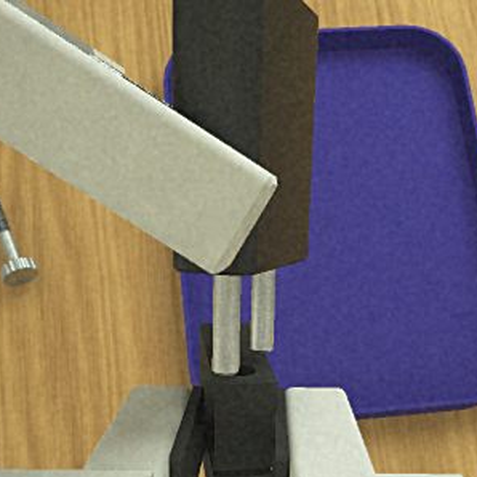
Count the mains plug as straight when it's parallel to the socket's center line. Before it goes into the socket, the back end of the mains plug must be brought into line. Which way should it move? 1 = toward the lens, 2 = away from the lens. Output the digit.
1

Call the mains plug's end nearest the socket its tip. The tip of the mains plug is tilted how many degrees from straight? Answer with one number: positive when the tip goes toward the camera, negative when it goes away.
+10°

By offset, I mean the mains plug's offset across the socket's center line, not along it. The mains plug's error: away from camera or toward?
Toward the camera.

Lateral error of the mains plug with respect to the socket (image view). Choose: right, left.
Right

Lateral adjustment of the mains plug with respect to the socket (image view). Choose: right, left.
Left

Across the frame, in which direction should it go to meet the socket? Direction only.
left
